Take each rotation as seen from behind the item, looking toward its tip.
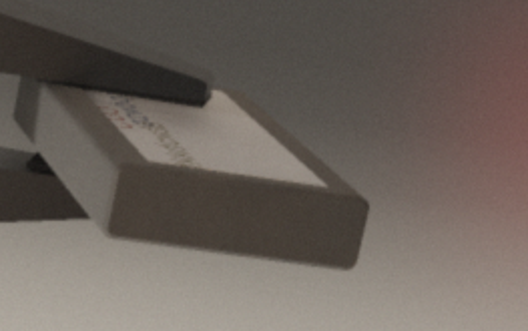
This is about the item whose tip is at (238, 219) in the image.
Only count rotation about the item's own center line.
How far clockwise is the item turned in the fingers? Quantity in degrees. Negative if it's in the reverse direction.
-5
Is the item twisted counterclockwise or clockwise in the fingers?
Counterclockwise
